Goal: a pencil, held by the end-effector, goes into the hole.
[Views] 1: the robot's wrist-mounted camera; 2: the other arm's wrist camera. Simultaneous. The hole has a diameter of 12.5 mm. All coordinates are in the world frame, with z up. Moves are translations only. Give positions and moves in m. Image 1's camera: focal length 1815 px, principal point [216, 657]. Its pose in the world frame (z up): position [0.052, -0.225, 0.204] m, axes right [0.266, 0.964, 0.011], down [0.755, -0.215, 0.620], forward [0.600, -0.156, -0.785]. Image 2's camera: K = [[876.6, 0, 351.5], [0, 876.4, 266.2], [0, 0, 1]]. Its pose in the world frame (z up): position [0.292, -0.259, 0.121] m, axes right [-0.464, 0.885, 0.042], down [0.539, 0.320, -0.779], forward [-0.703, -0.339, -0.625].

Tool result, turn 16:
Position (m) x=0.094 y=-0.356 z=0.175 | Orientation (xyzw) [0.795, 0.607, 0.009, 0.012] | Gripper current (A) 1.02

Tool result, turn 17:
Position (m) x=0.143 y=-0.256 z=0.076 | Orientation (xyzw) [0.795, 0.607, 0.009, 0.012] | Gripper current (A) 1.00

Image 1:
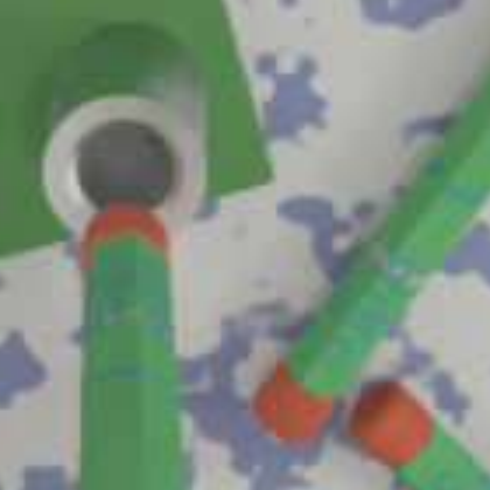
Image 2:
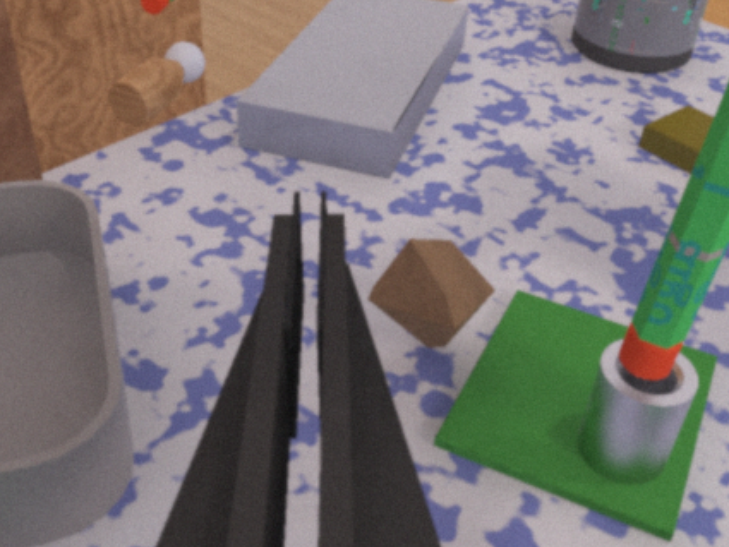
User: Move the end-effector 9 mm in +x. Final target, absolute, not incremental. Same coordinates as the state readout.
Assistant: x=0.152 y=-0.256 z=0.076
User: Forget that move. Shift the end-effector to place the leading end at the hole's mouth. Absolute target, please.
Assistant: x=0.137 y=-0.254 z=0.070
